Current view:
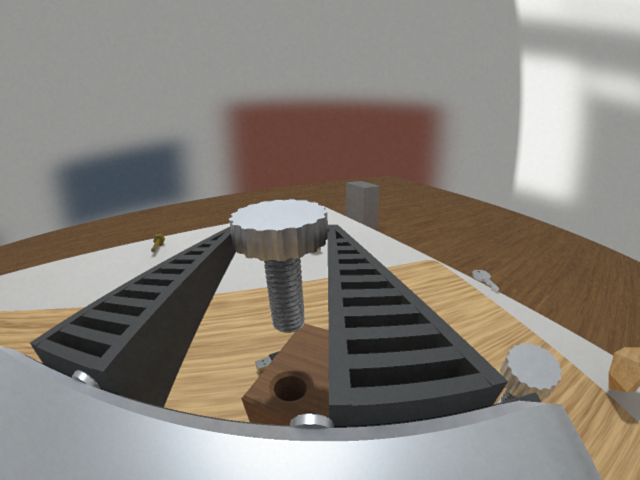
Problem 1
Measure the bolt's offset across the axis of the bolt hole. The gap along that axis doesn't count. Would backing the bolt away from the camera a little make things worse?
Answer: Yes
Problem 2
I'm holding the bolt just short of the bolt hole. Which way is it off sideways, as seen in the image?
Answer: Right.
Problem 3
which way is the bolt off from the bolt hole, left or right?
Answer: right
